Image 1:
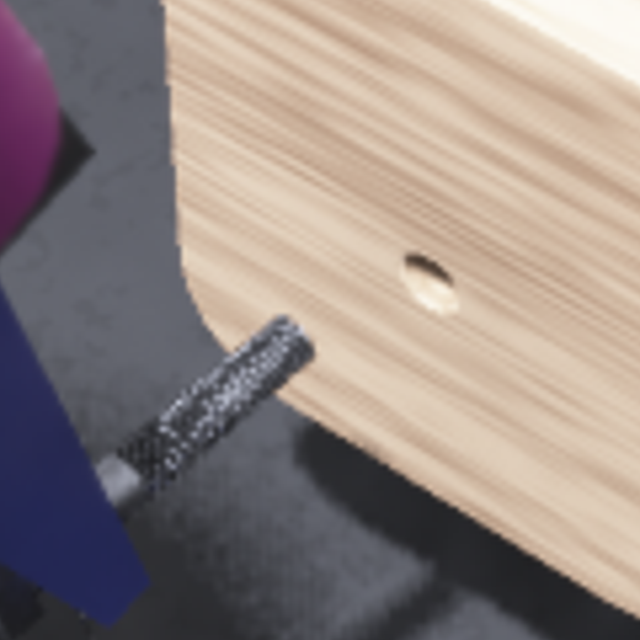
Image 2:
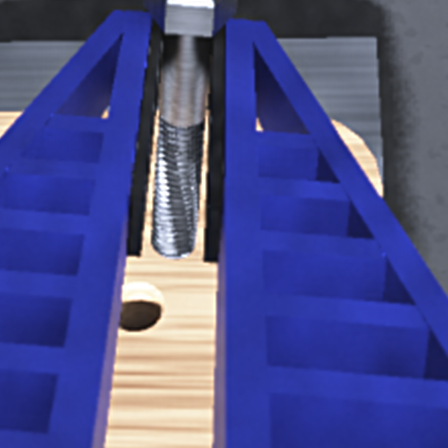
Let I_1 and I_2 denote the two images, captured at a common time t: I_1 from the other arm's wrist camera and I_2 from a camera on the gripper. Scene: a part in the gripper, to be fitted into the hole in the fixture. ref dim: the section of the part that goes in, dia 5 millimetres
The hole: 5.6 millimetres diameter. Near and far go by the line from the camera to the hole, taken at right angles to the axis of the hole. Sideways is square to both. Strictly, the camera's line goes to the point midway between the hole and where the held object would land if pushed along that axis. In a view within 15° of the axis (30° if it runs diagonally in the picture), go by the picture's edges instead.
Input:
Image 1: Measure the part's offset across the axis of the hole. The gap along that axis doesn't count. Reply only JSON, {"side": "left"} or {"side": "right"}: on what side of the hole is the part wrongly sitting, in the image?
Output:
{"side": "left"}

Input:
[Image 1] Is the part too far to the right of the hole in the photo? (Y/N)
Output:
N

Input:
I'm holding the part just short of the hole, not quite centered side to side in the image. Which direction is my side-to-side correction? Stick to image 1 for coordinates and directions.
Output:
Rightward.

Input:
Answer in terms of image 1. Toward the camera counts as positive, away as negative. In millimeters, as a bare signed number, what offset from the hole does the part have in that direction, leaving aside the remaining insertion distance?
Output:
-2.3

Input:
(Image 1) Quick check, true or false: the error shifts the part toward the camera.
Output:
False

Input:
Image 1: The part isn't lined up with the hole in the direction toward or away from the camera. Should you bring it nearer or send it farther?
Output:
Nearer

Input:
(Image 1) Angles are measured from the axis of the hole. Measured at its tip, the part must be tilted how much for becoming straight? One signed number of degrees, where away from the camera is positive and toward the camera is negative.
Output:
+8.5°

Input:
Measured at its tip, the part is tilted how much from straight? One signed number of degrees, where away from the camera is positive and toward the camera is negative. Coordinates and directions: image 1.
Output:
-8.5°

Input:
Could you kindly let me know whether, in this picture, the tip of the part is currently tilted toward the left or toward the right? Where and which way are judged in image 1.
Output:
The tip is tilted toward the right.

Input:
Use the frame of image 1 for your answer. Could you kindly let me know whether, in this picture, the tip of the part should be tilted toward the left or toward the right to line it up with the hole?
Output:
The tip should be tilted toward the left.
